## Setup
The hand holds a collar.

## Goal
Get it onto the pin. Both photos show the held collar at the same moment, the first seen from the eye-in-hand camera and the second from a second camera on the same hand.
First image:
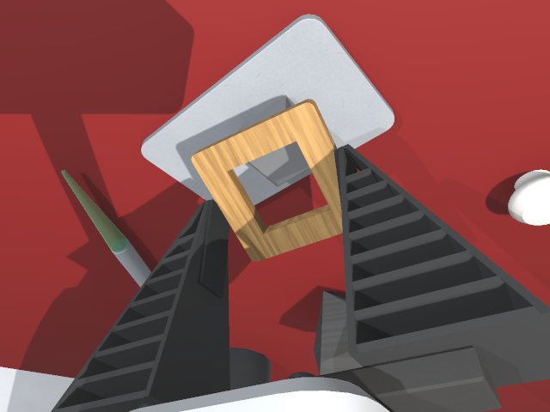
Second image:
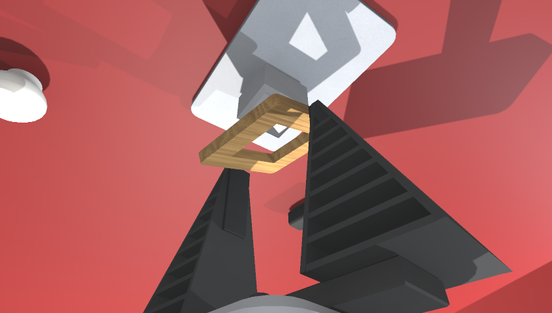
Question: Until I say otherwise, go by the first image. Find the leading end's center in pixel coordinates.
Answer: (281, 184)

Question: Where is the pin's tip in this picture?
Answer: (281, 160)

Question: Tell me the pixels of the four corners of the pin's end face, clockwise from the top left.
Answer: (243, 157), (285, 130), (318, 162), (277, 185)

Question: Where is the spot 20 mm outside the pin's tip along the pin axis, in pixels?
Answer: (281, 202)

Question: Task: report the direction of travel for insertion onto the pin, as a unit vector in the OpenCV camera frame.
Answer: [0.00, -0.75, 0.66]

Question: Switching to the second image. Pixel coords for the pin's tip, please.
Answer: (272, 116)

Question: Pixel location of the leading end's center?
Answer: (271, 135)

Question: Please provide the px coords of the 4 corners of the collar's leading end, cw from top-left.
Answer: (196, 153), (274, 91), (343, 118), (270, 164)

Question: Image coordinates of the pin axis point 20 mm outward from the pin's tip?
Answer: (271, 150)

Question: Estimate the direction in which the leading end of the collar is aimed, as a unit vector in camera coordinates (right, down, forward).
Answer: [-0.27, -0.88, 0.38]

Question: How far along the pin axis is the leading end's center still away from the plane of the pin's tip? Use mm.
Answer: 12 mm

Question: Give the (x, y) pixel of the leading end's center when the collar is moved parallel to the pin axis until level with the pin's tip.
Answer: (272, 116)

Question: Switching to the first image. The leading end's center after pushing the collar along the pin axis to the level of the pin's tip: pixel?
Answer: (281, 159)

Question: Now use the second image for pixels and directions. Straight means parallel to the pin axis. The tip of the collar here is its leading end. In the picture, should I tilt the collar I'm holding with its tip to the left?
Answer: No

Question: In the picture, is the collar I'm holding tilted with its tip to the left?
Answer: Yes

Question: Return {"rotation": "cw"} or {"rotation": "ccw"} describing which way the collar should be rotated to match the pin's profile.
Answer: {"rotation": "ccw"}

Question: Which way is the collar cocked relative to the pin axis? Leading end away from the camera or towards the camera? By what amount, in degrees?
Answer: Towards, 18 deg
